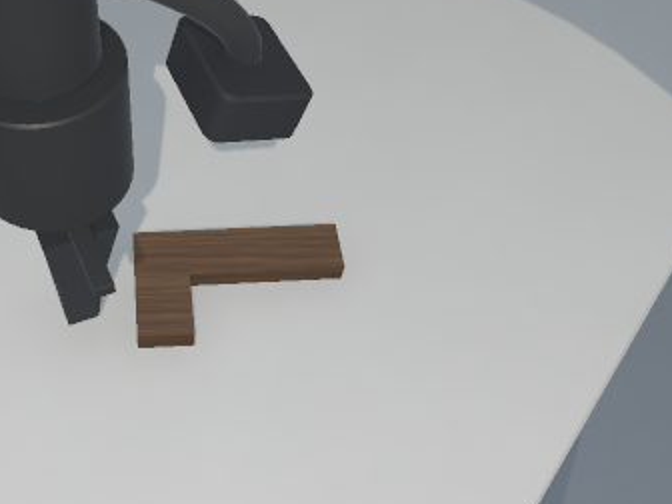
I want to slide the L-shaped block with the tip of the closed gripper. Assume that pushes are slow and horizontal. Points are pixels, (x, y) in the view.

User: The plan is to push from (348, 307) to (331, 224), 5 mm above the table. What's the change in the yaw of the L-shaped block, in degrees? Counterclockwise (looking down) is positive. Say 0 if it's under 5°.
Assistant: 25
